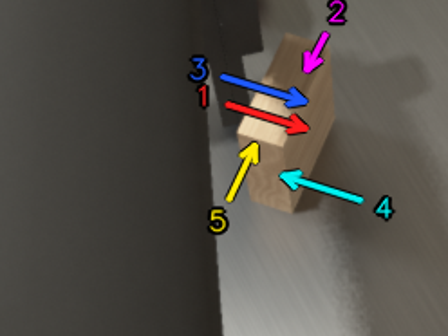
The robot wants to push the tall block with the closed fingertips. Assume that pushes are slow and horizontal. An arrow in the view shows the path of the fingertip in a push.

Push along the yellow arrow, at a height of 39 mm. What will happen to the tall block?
It slides, and turns clockwise by about 5° (seen from above).
